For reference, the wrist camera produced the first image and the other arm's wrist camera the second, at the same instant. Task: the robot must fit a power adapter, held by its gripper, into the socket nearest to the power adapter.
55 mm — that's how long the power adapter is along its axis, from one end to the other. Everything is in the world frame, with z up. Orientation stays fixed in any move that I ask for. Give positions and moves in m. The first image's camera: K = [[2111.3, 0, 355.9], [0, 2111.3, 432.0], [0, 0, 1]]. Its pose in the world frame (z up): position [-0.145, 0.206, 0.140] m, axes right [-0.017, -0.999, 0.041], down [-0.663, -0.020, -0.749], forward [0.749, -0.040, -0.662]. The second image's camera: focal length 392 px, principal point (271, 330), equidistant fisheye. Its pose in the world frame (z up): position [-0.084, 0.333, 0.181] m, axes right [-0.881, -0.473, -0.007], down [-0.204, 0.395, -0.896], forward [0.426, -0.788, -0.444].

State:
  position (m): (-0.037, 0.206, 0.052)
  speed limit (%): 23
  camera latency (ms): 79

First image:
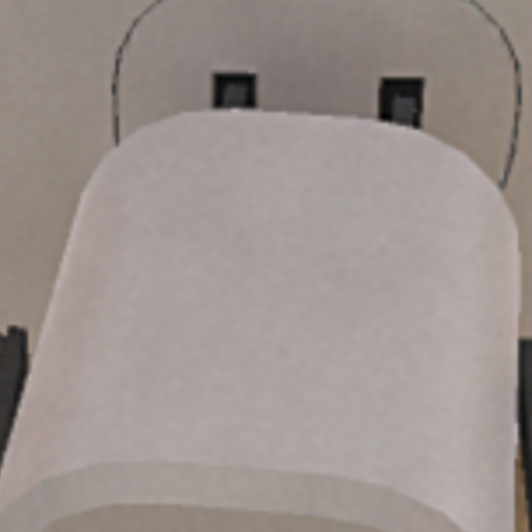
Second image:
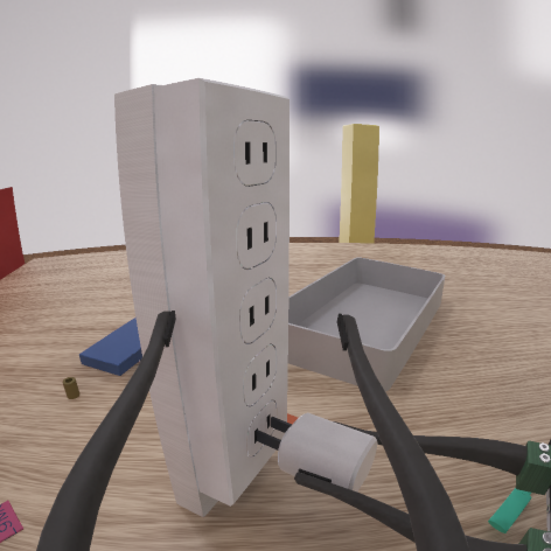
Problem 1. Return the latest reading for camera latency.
79 ms
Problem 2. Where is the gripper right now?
(-0.037, 0.206, 0.052)
